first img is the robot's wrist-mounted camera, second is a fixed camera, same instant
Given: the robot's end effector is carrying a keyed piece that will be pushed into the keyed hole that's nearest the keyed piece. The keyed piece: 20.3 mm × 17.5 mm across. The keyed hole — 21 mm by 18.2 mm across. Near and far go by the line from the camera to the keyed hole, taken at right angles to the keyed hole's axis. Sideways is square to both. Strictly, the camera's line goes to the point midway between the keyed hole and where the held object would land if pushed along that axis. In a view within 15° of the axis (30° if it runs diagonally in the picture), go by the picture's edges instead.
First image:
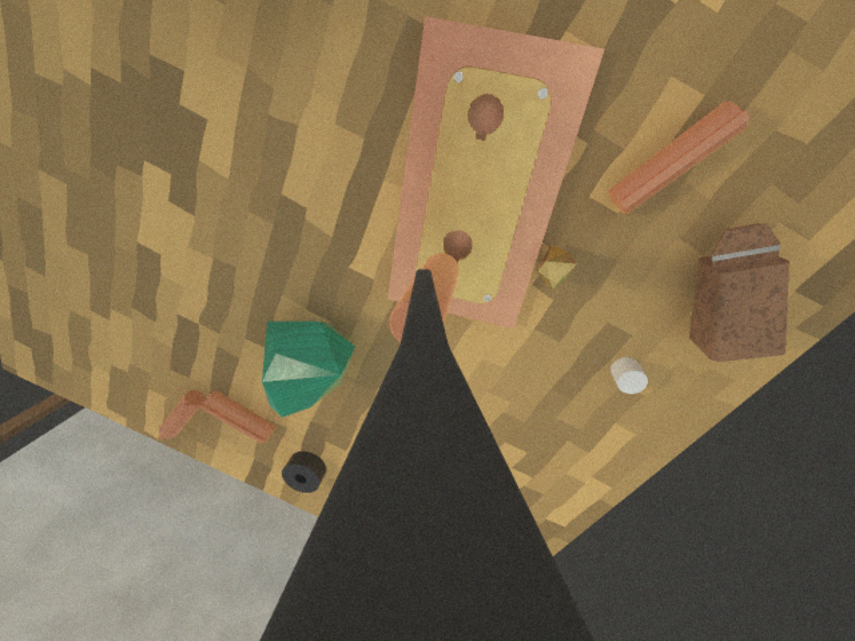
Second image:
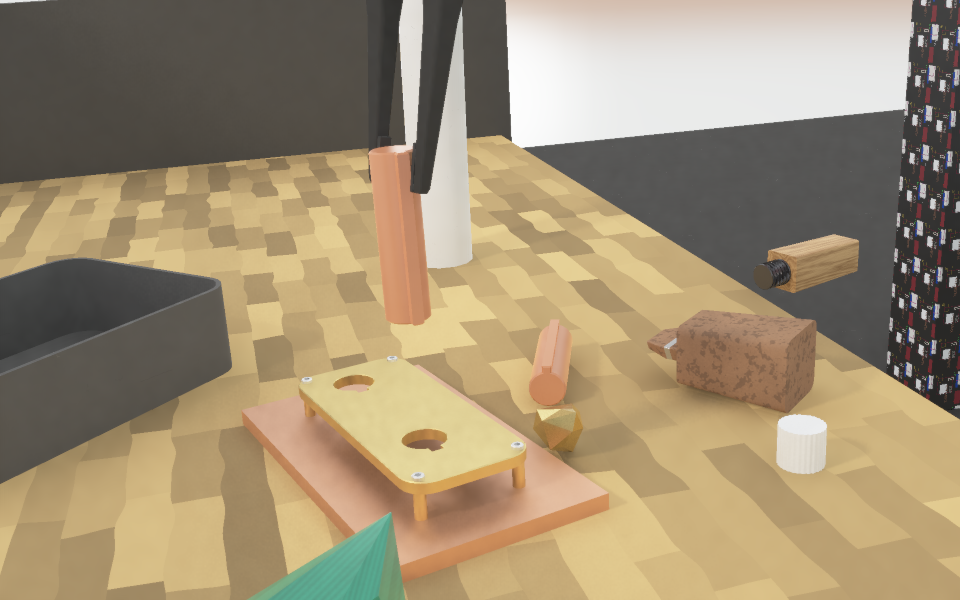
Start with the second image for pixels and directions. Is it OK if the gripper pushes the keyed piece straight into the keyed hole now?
Not yet. Swing the keyed piece's rear end 2° toward the camera, pivoting on its tip. Roll it 6° counterclockwise, as seen from its rear end. Shift the keyed piece 2 mm right and 1 mm away from the camera. Then push it straight in.
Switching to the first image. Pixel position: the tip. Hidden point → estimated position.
(441, 270)
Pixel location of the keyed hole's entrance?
(457, 245)
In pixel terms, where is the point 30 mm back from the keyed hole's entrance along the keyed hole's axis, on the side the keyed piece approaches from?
(451, 259)
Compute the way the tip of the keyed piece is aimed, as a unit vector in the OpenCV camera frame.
[0.16, -0.40, 0.90]
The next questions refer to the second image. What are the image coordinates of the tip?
(408, 317)
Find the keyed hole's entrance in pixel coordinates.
(424, 438)
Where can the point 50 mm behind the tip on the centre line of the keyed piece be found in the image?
(396, 188)
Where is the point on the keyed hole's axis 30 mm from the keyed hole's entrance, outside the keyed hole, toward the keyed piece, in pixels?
(419, 368)
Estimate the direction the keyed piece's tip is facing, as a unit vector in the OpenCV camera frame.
[0.07, 0.96, 0.29]
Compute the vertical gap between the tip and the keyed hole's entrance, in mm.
51 mm
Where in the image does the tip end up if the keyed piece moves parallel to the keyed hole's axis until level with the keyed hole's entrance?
(418, 439)
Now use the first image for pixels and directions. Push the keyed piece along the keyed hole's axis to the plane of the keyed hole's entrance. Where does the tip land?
(453, 244)
